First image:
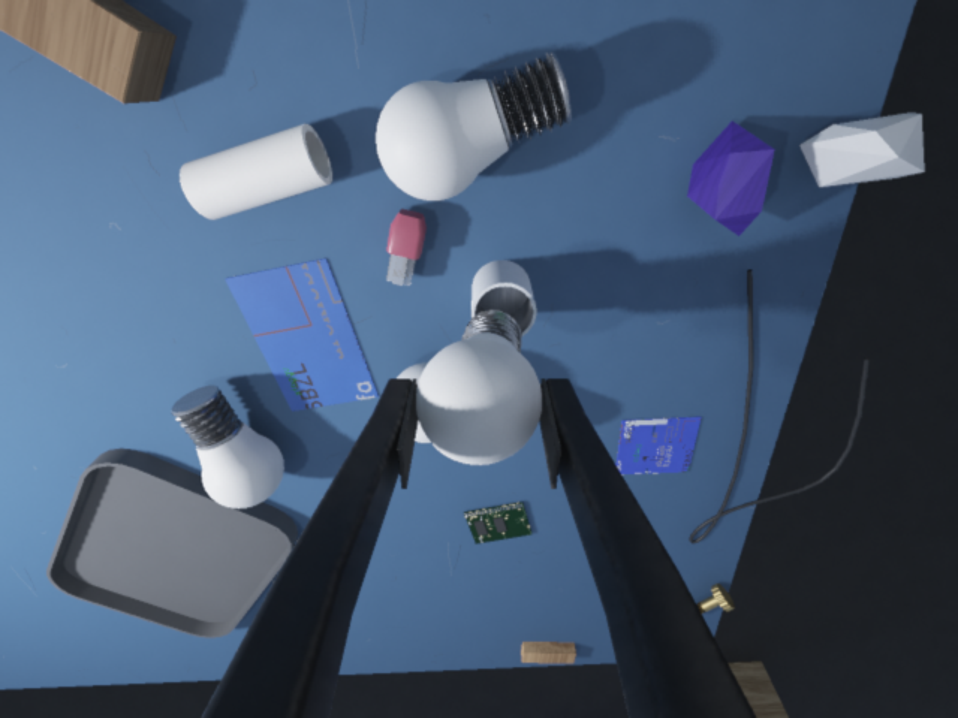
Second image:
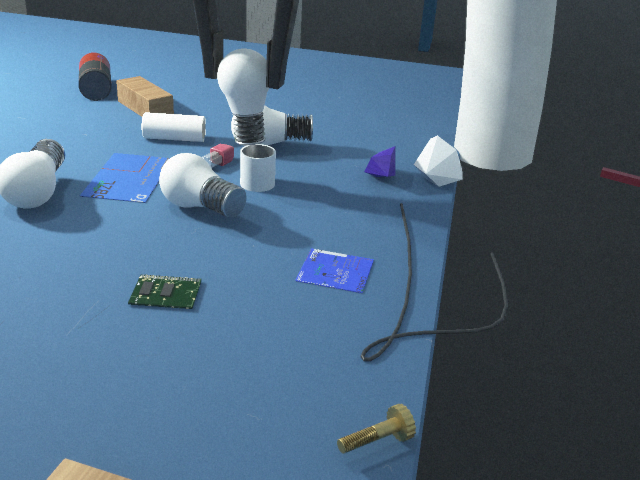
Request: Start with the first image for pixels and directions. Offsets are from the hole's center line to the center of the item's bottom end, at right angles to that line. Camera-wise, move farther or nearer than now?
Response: Nearer
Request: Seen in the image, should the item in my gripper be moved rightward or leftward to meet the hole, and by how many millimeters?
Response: Rightward, 6 mm
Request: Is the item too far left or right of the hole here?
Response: left
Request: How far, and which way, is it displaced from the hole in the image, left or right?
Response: 6 mm left
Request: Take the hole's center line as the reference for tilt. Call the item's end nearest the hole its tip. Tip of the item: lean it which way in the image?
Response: Left
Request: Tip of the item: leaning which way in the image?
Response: Right
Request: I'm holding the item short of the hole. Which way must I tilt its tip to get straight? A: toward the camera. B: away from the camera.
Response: A
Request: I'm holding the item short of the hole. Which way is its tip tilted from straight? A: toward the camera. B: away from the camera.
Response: B
